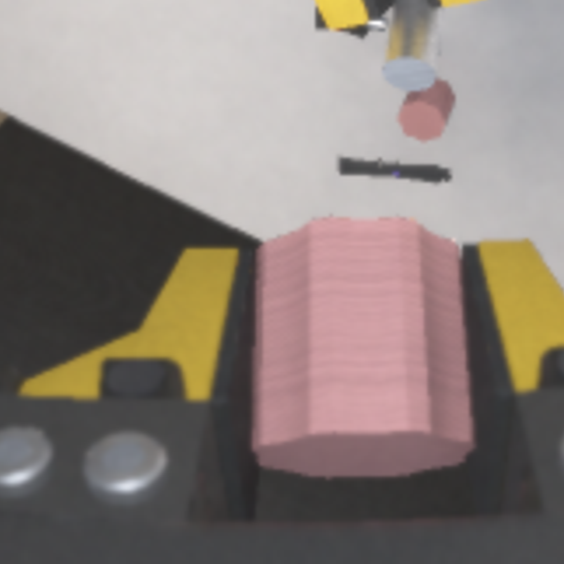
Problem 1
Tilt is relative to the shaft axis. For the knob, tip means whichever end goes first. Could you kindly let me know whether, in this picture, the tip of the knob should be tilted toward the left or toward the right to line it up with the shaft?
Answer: The tip should be tilted toward the right.
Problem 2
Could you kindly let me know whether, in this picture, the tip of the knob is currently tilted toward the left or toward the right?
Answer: The tip is tilted toward the left.
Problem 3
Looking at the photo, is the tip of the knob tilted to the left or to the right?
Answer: To the left.
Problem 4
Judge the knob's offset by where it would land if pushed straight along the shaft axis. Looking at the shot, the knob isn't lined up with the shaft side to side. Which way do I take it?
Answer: Right
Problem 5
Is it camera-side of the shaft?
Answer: No.
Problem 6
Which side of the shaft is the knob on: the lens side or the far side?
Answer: the far side
